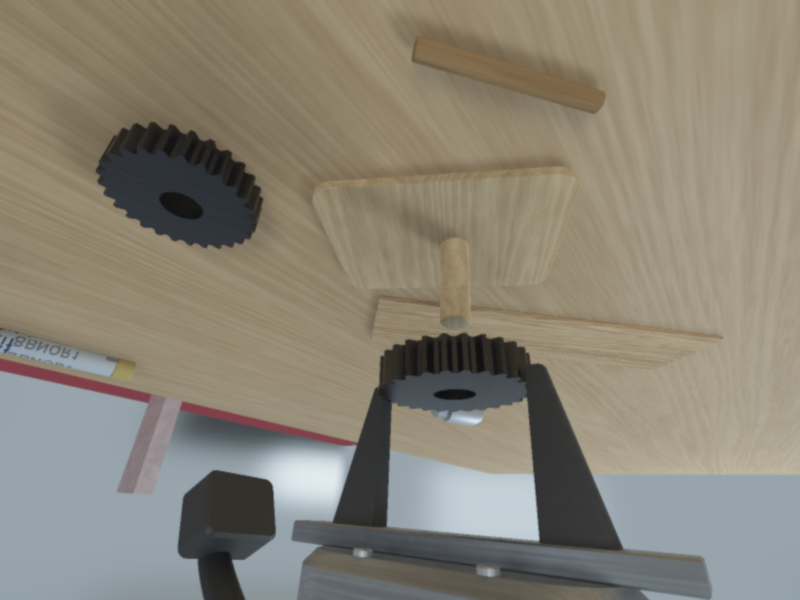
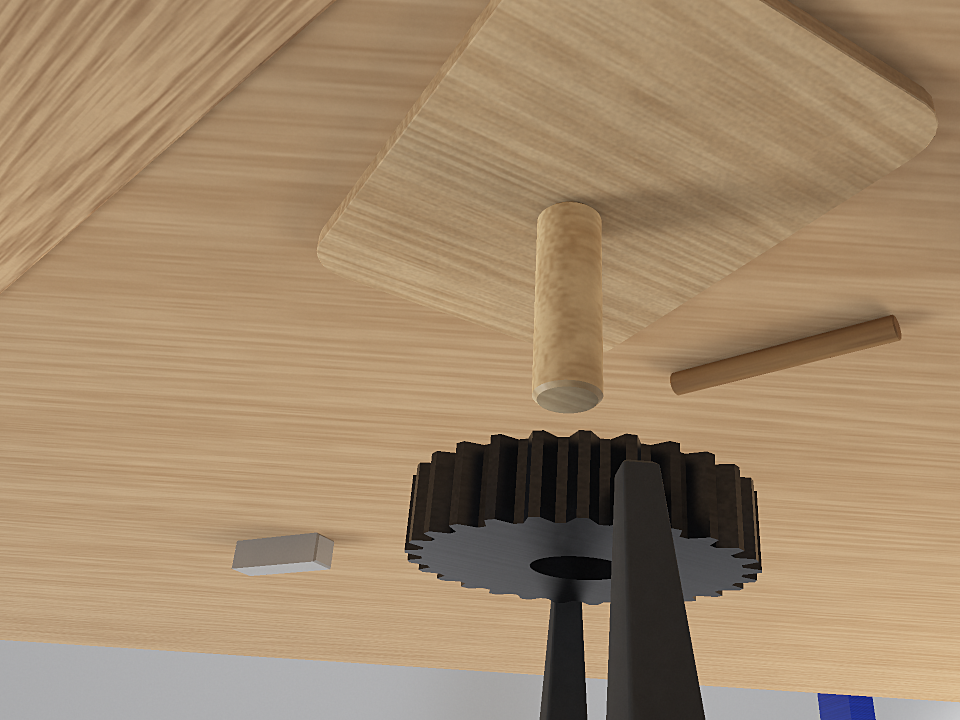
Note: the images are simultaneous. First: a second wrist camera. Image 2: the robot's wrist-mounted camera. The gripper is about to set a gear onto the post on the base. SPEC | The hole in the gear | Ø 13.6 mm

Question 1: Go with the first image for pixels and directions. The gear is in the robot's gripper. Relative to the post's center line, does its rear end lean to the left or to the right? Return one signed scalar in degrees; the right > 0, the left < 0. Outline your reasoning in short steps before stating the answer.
Leading end at (453, 362)
10 mm back along its center line: (454, 392)
If it were straight, that would be at (453, 392)
The difference has a component of 1.2 px to the right
At about 3.17 px/mm, that's 1.2 / 3.17 = 0.4 mm
Its rear end leans asin(0.4 / 10) = 2° that way, so its leading end points to the left
Answer: 2
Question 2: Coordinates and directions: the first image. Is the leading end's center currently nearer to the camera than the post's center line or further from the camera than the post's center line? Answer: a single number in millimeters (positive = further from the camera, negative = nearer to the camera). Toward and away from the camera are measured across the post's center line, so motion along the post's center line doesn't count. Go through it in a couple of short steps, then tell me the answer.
The first image: leading end at (453, 362), post at (455, 324)
The second image: leading end at (580, 494), post at (567, 400)
Let g be the gap along the axis, d the offset away from the first image's camera, and s the offset to the right in the first image
s ≈ -0.9 mm
In the first image it looks 12.6 mm out along the axis: 0.91 g + 0.42 d = 12.6
In the second image it looks 2.0 mm across the axis (right is positive): -0.81 d - 0.59 s = 2.0
Solving: g = 14.7 mm, d = -1.8 mm
Answer: -1.8
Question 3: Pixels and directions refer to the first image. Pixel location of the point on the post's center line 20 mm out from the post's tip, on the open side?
(456, 379)
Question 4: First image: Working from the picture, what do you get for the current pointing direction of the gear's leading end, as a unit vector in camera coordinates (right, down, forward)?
[0.02, -0.88, 0.48]
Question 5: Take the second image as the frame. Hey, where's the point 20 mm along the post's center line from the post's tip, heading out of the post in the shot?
(566, 527)
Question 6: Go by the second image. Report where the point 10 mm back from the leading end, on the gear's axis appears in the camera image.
(578, 562)
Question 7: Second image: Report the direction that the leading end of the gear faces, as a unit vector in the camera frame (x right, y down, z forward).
[0.08, -0.89, 0.44]
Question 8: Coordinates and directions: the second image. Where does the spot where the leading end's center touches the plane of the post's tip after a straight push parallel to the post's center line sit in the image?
(580, 401)
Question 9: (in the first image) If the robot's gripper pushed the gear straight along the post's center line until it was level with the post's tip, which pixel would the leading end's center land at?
(452, 321)
